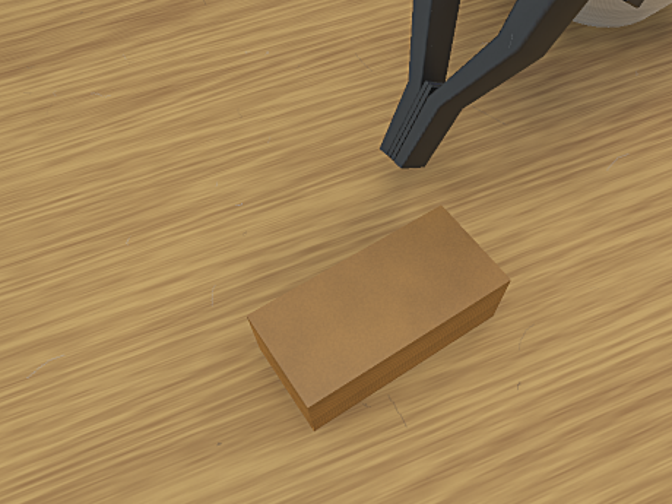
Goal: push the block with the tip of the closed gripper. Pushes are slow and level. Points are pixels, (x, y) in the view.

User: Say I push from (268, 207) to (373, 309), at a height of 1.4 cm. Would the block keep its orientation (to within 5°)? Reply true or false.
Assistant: true
